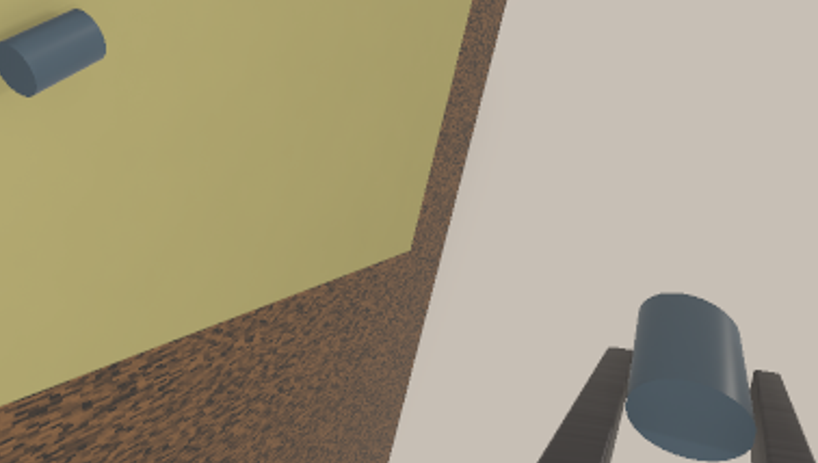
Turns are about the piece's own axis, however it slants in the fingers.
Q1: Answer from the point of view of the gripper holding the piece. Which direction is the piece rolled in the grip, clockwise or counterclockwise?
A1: Clockwise
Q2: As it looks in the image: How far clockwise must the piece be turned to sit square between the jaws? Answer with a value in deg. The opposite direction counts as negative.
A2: -15
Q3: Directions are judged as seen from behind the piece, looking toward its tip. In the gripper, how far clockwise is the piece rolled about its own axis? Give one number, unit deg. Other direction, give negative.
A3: 15
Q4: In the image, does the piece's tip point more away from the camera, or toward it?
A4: Away
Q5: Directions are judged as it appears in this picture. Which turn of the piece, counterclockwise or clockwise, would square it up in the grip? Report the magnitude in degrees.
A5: 15° counterclockwise
